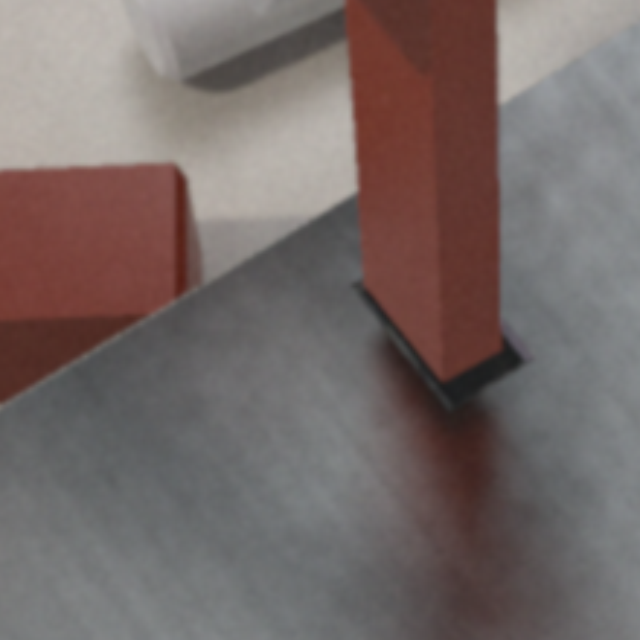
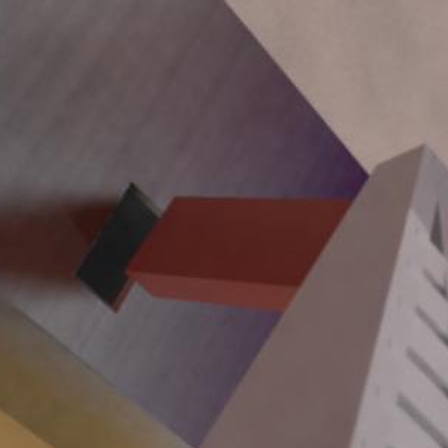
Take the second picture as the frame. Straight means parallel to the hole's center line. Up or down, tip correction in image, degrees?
Down 2°

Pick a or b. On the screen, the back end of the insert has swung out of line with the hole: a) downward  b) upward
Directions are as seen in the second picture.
a

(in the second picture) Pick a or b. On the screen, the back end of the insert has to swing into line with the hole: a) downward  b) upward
b

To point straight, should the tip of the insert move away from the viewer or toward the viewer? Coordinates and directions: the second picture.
toward

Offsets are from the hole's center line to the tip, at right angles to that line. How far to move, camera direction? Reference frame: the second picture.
2 mm toward the camera.

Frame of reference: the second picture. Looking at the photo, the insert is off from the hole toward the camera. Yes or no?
No
